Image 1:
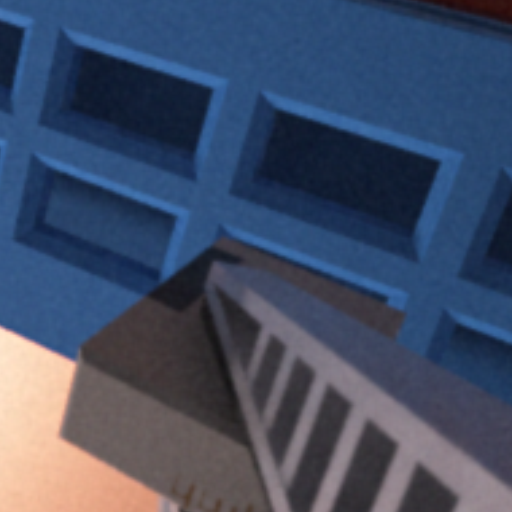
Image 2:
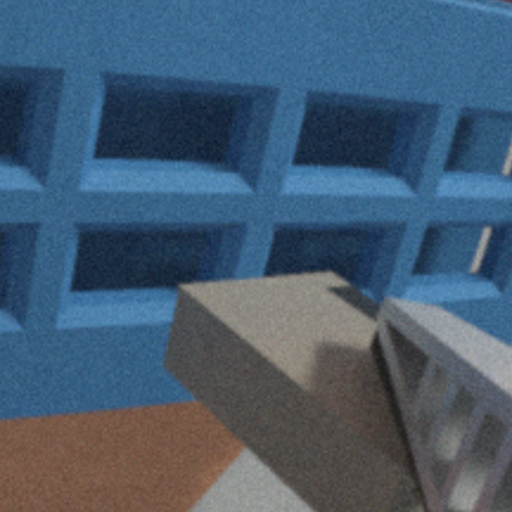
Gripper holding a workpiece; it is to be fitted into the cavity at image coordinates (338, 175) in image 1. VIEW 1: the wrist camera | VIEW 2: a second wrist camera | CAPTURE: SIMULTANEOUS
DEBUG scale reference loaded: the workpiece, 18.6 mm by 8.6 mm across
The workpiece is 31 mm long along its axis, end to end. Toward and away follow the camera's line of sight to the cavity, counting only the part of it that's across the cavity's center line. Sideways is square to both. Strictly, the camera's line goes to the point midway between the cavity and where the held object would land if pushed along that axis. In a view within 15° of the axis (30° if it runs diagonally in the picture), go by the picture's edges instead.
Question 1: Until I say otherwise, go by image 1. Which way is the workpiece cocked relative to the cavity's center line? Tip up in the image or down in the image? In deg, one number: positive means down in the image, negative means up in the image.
-1
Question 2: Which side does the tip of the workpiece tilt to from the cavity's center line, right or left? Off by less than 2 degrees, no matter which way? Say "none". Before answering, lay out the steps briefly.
Tip at (299, 308)
30 mm back along its center line: (180, 447)
If it were straight, that would be at (211, 451)
The difference has a component of 32.0 px left
At about 13.89 px/mm, that's 32.0 / 13.89 = 2.3 mm
Its rear end leans asin(2.3 / 30) = 4° that way, so its tip points right
So: right
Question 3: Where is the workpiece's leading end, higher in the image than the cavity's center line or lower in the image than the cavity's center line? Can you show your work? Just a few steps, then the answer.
Tip at (299, 308), cavity at (338, 175)
Gap along the axis ≈ 23.7 mm
Pushed straight in, it lands at (340, 241)
Its miss has a component of 65.7 px down in the image
Scale that way ≈ 7.99 px/mm
Offset = 65.7 / 7.99 = 8.2 mm
So: lower
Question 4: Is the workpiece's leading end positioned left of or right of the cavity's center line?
right
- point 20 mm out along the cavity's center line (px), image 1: (304, 218)
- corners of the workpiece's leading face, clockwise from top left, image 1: (230, 243), (397, 313), (373, 376), (211, 303)
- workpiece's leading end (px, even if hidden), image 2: (246, 313)
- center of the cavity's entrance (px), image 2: (153, 274)
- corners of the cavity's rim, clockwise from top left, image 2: (85, 238), (231, 236), (214, 306), (72, 314)
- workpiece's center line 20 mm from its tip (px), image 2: (380, 419)
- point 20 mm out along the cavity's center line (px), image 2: (233, 359)
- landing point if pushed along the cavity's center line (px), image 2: (145, 217)
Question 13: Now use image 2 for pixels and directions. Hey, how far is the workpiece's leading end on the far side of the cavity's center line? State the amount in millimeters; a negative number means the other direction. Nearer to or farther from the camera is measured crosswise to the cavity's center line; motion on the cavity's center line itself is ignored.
-7.1
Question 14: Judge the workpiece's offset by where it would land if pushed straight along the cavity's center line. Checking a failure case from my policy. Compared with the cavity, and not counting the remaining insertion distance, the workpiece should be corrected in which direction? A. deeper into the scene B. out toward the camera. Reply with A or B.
A
